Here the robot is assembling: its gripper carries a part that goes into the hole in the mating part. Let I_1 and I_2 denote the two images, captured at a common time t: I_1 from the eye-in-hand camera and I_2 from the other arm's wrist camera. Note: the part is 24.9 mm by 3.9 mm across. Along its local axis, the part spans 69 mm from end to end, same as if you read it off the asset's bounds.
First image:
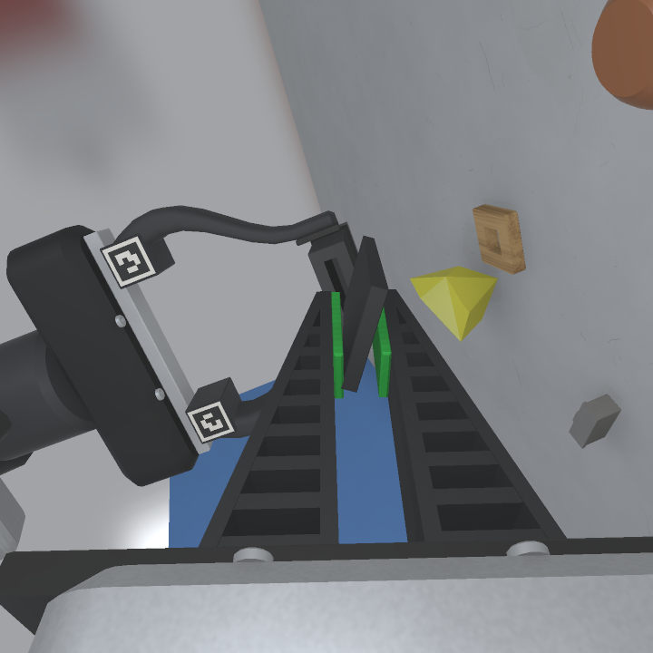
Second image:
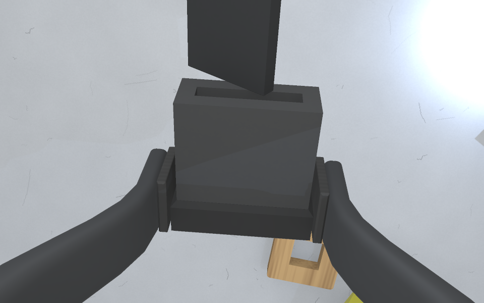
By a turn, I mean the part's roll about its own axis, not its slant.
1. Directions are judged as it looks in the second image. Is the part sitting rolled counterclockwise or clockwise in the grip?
clockwise
